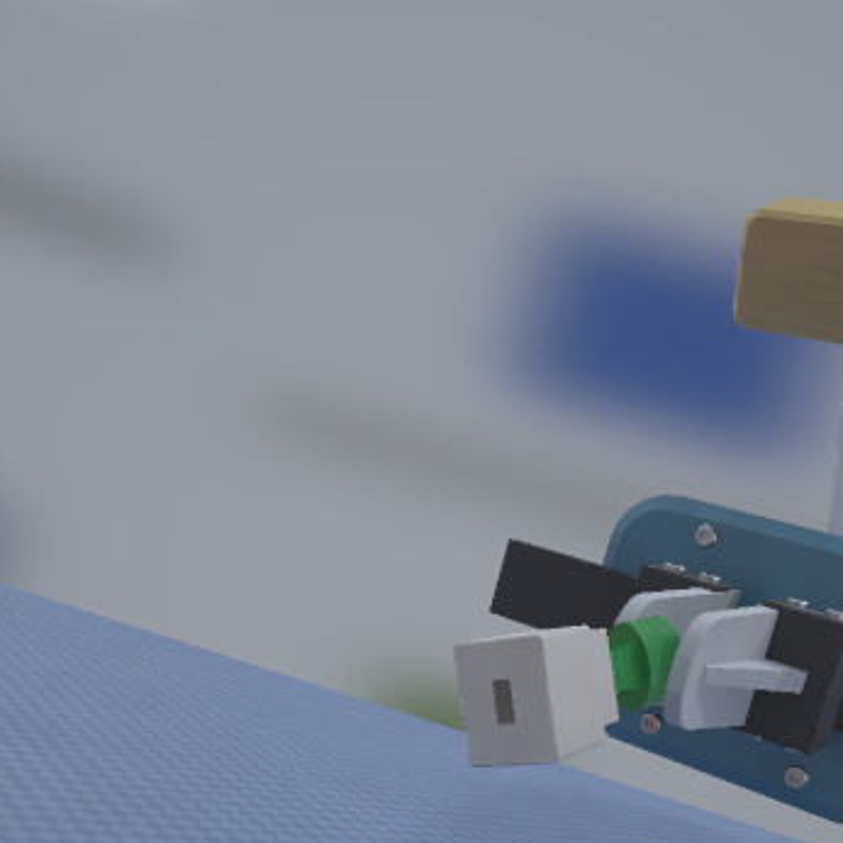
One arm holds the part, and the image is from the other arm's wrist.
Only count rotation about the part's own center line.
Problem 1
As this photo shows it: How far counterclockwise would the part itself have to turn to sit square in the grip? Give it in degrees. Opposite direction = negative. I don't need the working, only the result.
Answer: -24
